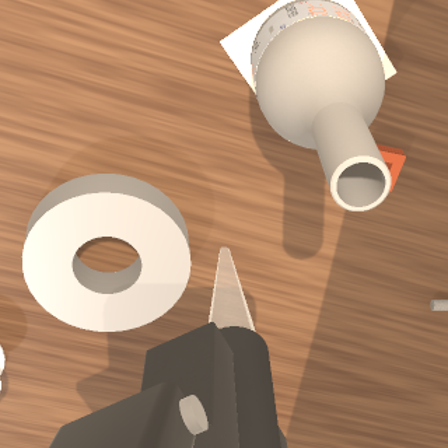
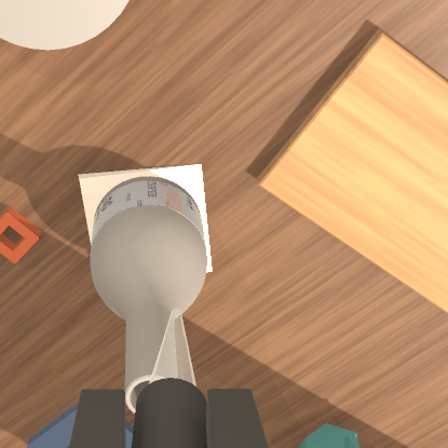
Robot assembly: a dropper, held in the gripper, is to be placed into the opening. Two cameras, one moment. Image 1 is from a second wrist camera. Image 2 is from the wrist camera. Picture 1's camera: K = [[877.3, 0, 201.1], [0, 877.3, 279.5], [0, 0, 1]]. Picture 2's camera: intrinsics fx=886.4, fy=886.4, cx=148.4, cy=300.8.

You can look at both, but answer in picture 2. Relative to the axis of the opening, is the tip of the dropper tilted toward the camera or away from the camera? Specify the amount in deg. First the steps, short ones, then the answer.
Tip at [176, 312]
30 mm back along its center line: [172, 391]
If it were straight, that would be at [182, 394]
The difference has a component of 3.5 px toward the camera
At about 4.3 px/mm, that's 3.5 / 4.3 = 0.8 mm
Its tail end leans asin(0.8 / 30) = 2° that way, so its tip points away from the camera
=> away, 2°
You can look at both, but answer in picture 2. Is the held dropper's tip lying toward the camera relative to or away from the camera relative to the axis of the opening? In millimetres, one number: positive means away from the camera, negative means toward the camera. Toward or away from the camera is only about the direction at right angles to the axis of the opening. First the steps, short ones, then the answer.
Picture 2: tip at [176, 312], opening at [151, 398]
Picture 1: tip at [224, 250], opening at [361, 185]
Let g be the gap along the axis, d the offset away from picture 2's camera, and s the offset to the right in picture 2
s ≈ 6.6 mm
In picture 2 it looks -18.4 mm out along the axis: 0.6 g + 0.8 d - 0.02 s = -18.4
In picture 1 it looks -31.6 mm across the axis (right is positive): 1.0 d - 0.1 s = -31.6
Solving: g = 10.8 mm, d = -30.9 mm
=> -30.9
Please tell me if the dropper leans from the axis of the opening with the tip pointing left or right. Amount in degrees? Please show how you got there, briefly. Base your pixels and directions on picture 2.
Tip at [176, 312]
30 mm back along its center line: [172, 391]
If it were straight, that would be at [182, 394]
The difference has a component of 9.9 px left
At about 5.32 px/mm, that's 9.9 / 5.32 = 1.9 mm
Its tail end leans asin(1.9 / 30) = 4° that way, so its tip points right
=> right, 4°
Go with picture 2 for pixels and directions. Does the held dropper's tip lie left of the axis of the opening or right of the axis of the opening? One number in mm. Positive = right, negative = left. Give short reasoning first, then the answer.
Tip at [176, 312], opening at [151, 398]
Gap along the axis ≈ 11.2 mm
Pushed straight in, it lands at [174, 287]
Its miss has a component of 27.6 px right
Scale that way ≈ 4.21 px/mm
Offset = 27.6 / 4.21 = 6.6 mm
=> +6.6
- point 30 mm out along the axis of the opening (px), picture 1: [387, 250]
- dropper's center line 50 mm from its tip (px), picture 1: [236, 411]
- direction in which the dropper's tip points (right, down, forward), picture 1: [-0.02, -0.56, 0.83]
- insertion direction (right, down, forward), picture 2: [-0.01, -0.51, 0.86]
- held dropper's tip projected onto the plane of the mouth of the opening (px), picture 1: [222, 226]
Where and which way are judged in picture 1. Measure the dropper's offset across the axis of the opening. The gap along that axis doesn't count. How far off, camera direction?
2.3 mm too far from the camera.
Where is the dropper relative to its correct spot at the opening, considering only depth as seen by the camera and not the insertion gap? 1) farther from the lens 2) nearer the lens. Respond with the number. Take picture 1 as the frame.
1
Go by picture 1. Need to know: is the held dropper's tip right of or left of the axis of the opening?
left
